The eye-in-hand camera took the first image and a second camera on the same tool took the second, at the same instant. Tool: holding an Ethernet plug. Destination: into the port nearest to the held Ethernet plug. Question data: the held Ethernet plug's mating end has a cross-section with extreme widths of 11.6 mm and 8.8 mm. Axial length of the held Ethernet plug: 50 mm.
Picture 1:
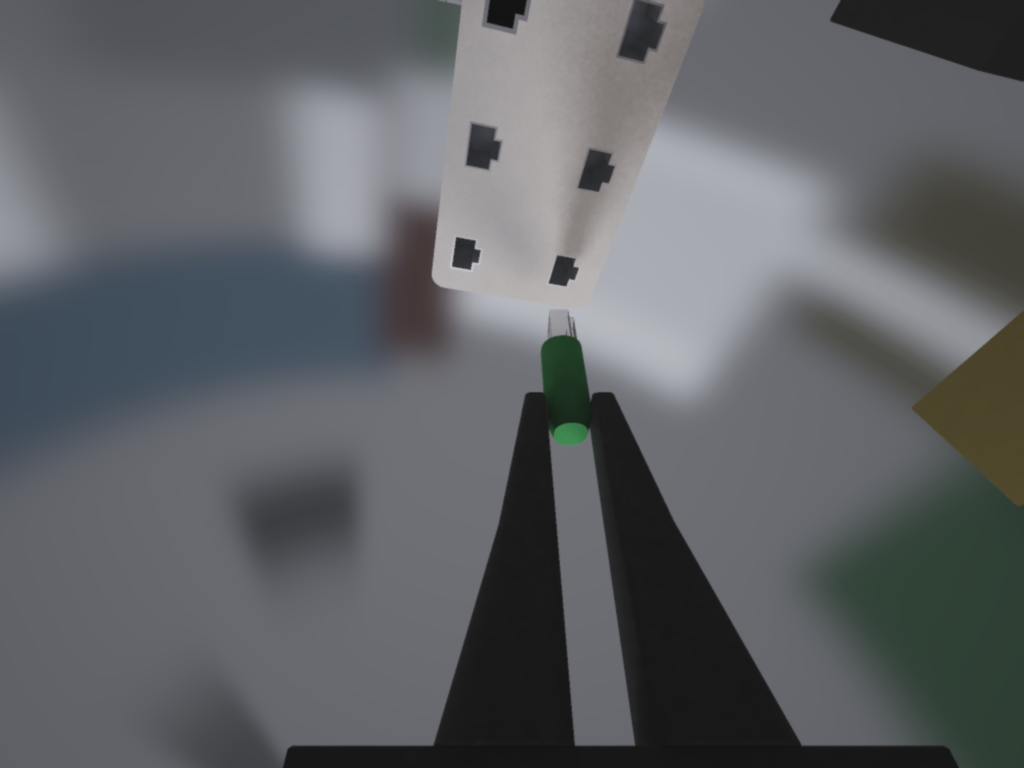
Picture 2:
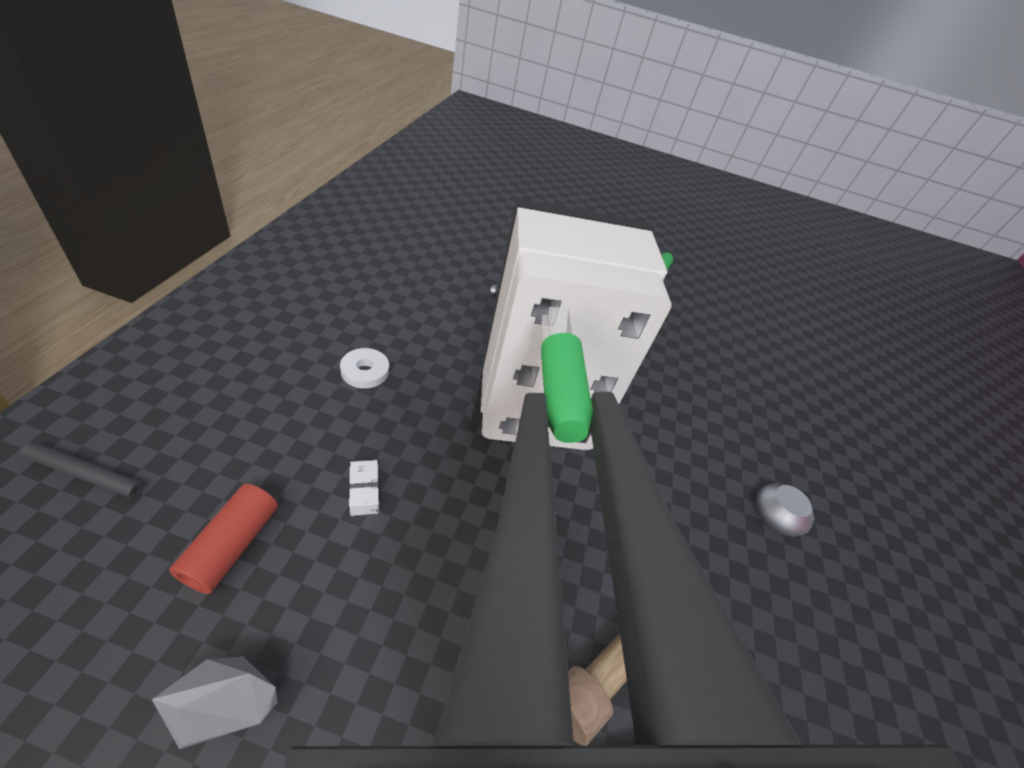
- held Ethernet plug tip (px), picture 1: [557, 322]
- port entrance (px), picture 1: [561, 271]
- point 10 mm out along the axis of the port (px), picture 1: [564, 286]
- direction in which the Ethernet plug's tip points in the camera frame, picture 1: [0.00, -0.71, 0.70]
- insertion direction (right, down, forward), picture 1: [-0.01, -0.70, 0.71]
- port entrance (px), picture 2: [547, 312]
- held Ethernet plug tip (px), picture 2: [557, 319]
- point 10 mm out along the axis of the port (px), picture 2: [549, 328]
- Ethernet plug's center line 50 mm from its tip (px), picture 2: [570, 431]
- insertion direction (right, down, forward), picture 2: [0.01, -0.73, 0.69]
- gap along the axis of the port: 17.1 mm
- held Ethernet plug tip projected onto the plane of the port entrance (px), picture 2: [554, 290]
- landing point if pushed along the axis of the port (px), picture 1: [554, 294]
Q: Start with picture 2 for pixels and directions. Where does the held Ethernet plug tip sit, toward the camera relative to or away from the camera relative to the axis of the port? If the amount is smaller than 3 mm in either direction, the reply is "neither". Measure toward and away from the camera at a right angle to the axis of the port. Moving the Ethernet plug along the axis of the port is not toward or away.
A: toward
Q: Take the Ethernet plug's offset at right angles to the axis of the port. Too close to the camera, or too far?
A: Too close.
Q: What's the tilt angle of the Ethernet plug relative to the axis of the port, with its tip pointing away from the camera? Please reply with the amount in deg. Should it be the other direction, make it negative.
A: 1
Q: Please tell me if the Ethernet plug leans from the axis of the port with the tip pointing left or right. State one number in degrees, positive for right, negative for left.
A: 0
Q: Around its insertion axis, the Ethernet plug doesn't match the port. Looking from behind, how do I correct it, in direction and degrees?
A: Clockwise by 12°
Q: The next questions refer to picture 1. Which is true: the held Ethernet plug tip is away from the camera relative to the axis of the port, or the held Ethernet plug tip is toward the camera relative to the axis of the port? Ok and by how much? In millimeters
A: away, 9.5 mm
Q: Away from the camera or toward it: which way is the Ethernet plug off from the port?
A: away
